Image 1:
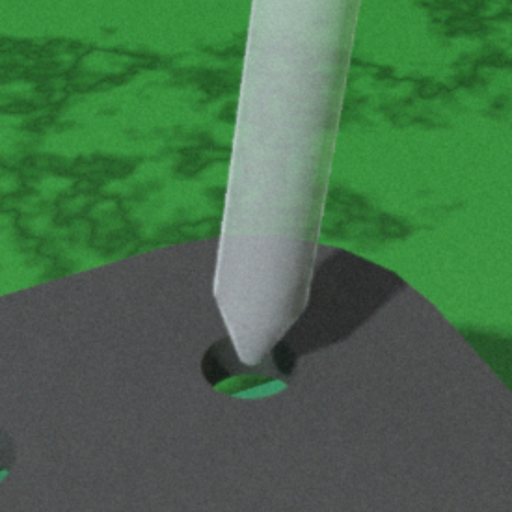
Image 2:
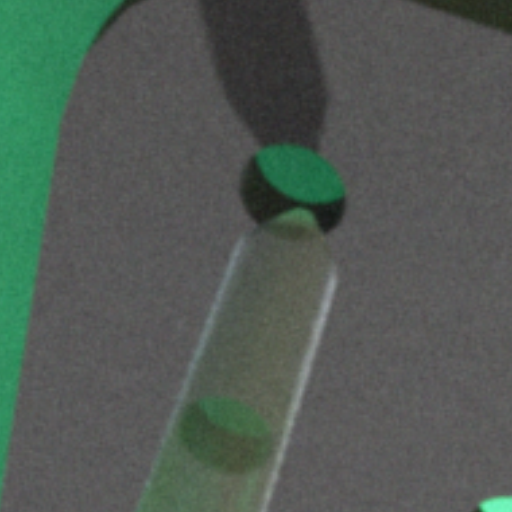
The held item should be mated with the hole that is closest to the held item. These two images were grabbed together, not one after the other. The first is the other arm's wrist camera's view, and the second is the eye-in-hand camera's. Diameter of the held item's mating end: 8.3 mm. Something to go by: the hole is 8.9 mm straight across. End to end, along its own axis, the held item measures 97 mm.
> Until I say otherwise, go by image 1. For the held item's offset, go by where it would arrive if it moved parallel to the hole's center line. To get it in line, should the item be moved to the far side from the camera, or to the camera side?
To the far side from the camera, 1.5 mm.

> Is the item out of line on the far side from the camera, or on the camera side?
On the camera side, 1.5 mm.

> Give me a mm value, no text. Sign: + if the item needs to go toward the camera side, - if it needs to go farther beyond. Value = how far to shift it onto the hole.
-1.5

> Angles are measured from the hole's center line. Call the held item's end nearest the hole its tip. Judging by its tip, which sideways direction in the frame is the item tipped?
Left

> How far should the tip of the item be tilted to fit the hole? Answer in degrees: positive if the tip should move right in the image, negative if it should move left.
+8°

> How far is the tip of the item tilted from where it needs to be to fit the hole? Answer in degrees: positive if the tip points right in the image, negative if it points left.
-8°
